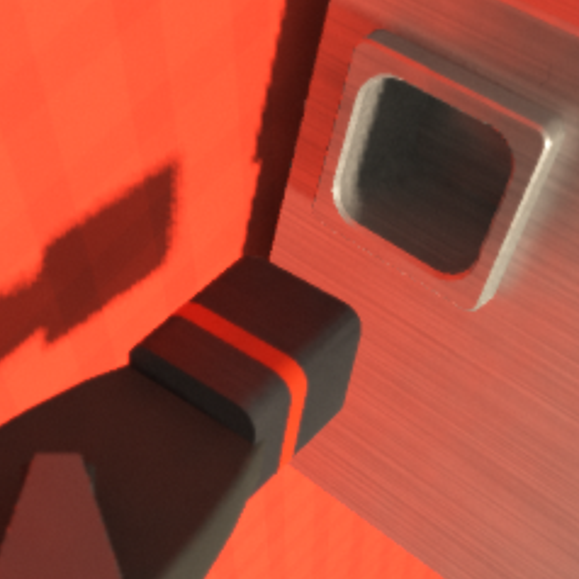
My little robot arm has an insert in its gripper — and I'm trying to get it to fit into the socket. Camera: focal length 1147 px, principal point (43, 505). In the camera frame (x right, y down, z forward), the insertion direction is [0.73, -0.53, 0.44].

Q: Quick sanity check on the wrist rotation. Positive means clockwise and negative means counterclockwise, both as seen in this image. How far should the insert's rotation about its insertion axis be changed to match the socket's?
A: 2°

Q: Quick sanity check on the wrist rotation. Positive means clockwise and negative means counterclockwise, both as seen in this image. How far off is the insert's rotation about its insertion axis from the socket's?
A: -2°

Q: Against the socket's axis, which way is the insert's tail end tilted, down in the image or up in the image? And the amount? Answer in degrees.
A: down, 5°

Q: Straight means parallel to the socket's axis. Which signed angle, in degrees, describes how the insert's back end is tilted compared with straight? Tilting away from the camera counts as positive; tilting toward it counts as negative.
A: +2°

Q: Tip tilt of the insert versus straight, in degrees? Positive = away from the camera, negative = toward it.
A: -2°

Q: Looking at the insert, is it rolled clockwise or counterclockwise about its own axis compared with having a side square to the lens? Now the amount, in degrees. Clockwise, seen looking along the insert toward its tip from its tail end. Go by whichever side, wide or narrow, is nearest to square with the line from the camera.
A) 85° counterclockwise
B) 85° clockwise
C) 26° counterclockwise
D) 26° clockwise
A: C

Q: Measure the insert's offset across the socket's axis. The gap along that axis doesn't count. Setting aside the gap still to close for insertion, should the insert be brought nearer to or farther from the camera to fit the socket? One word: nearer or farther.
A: nearer

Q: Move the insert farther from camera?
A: No

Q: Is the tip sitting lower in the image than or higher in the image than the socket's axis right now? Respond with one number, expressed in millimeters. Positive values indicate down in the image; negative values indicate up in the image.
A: 6.4

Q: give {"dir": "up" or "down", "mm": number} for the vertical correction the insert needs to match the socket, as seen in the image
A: {"dir": "up", "mm": 6.4}
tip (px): (293, 332)
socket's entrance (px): (416, 181)
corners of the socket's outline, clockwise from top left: (369, 66), (521, 146), (461, 289), (329, 210)
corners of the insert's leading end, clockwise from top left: (243, 247), (366, 313), (341, 413), (231, 348)
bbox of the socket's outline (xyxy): [329, 66, 521, 289]
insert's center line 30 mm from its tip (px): (136, 475)
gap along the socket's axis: 19.6 mm
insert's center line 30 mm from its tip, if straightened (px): (125, 455)
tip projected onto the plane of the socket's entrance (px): (387, 263)
